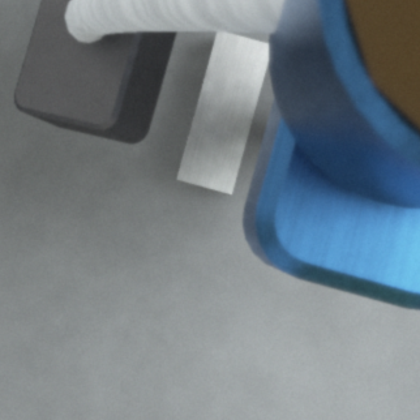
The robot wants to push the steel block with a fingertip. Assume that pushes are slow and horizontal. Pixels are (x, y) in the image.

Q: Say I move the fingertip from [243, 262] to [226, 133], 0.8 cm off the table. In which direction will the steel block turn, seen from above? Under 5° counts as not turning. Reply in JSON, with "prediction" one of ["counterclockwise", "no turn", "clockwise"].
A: {"prediction": "no turn"}
